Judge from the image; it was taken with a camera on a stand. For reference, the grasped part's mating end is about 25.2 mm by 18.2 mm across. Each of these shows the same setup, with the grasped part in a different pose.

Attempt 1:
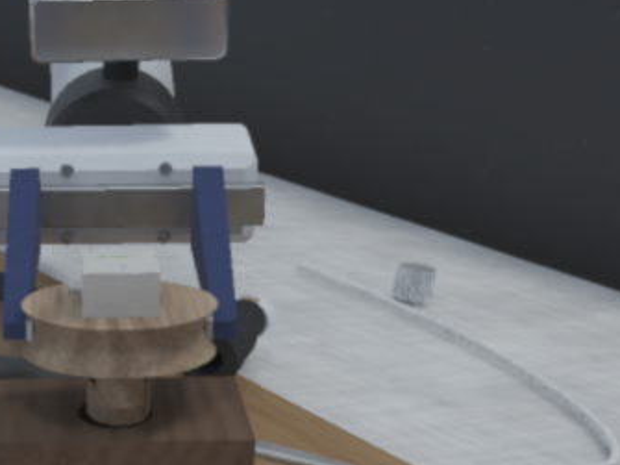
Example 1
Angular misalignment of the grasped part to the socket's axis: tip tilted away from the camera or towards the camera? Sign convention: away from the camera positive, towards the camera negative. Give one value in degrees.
0
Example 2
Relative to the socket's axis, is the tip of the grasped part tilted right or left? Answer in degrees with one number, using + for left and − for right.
0
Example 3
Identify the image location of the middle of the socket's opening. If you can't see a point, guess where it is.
(114, 412)
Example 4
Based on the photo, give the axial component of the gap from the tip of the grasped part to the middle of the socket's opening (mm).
0.2 mm

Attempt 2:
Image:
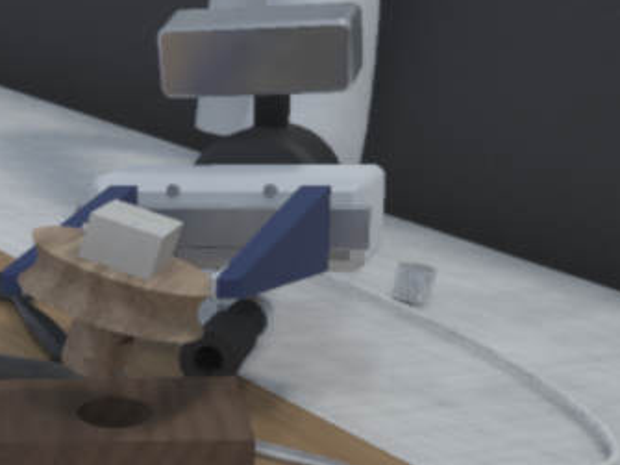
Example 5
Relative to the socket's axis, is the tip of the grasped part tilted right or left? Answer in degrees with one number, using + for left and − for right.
17
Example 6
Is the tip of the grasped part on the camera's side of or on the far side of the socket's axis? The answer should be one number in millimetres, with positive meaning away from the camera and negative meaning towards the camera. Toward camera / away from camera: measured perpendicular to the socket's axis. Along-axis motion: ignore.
2.6
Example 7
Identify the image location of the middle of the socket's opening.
(114, 412)
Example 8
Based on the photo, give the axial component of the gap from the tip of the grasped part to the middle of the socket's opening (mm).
13.0 mm

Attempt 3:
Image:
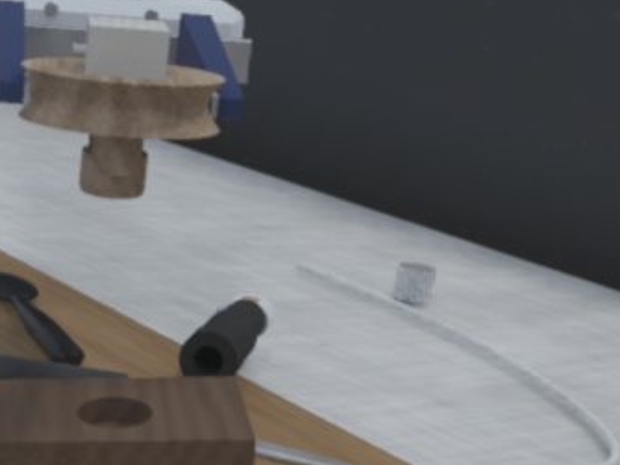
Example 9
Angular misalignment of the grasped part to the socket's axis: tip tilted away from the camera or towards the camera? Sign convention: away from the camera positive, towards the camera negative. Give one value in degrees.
-1
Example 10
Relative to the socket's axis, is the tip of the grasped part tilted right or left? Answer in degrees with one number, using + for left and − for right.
5
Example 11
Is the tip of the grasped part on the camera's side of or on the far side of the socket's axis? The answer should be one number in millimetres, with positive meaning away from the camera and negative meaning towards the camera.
5.2
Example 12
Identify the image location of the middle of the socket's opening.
(114, 412)
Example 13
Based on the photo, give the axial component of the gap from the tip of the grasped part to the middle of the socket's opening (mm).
62.2 mm

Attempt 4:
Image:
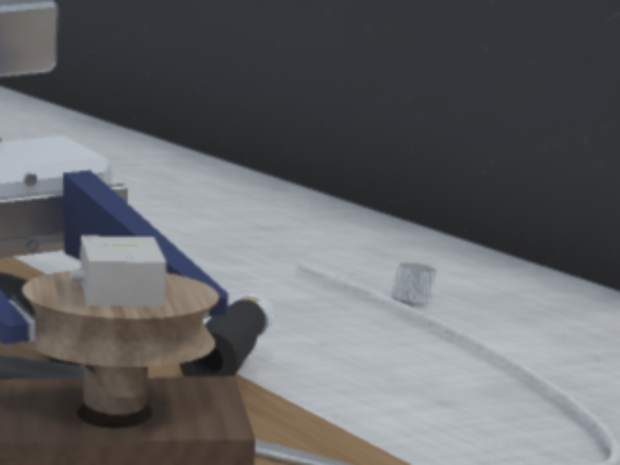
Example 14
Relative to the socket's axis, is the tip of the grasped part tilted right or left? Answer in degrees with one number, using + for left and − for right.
3
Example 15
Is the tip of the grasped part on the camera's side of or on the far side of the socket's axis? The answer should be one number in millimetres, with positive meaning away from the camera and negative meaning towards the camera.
0.8
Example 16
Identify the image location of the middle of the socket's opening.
(114, 412)
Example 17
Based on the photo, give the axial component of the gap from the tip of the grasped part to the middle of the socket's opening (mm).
3.1 mm

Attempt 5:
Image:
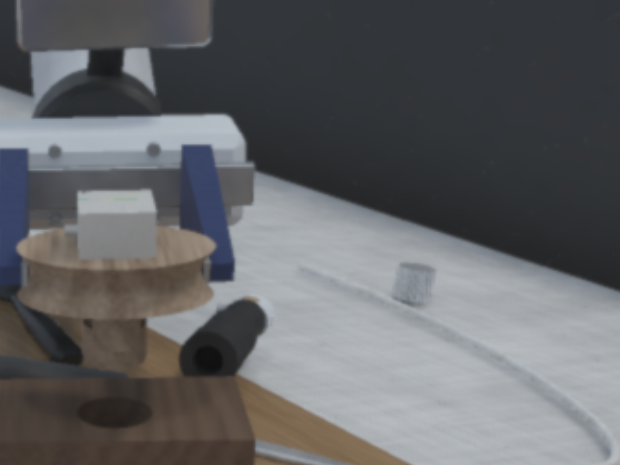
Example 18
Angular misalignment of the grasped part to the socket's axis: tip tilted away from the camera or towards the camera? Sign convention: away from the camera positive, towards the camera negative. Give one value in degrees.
0
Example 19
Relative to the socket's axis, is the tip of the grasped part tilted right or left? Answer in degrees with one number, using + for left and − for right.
0
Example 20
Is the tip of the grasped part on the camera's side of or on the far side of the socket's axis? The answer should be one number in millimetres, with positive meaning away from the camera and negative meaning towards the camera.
0.0
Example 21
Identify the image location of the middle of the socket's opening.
(114, 412)
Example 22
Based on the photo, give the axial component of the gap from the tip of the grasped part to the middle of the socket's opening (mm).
16.3 mm

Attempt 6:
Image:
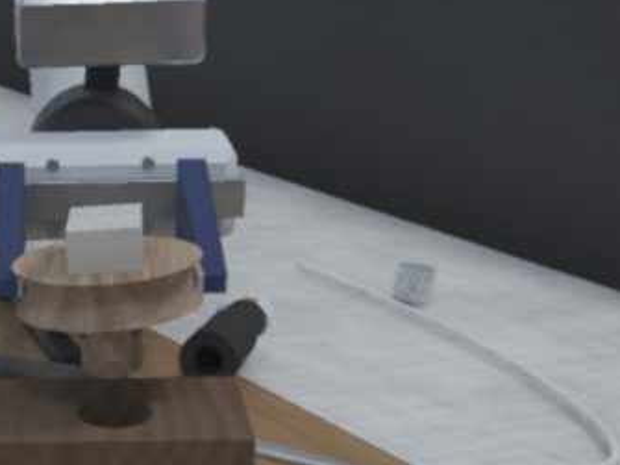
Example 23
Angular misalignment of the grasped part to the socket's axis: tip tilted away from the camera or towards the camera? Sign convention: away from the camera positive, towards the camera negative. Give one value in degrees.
1
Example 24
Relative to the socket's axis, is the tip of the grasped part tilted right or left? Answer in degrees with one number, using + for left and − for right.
-3
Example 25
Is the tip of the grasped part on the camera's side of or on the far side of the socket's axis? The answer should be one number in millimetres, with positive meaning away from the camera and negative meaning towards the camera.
17.7
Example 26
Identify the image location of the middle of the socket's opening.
(114, 412)
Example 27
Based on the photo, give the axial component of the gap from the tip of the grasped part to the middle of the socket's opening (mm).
8.6 mm
